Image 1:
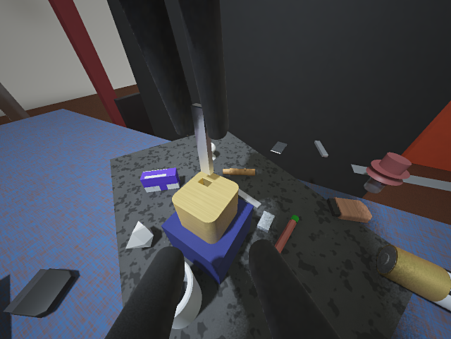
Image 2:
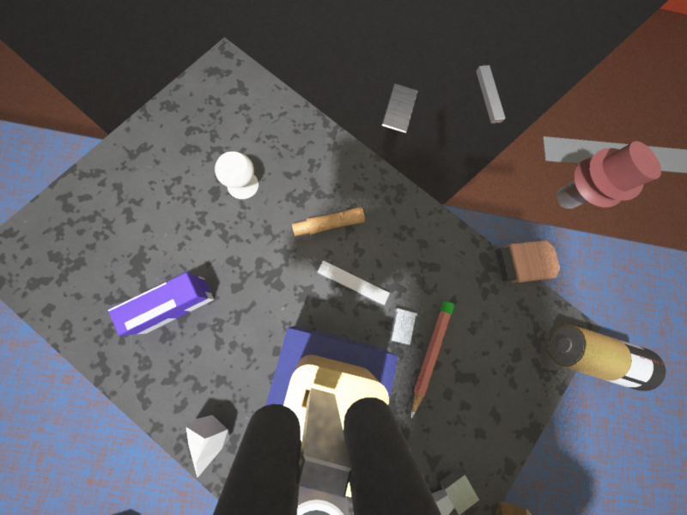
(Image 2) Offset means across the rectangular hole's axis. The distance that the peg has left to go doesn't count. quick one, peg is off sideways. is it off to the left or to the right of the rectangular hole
to the right
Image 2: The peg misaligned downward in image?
No
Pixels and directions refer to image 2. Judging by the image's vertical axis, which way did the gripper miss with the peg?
Up
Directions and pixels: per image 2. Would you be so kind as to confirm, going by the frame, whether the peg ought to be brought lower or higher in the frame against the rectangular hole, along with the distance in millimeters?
Lower, 4.1 mm
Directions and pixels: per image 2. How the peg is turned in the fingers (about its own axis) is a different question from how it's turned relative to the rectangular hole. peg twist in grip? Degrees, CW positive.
+18.1°
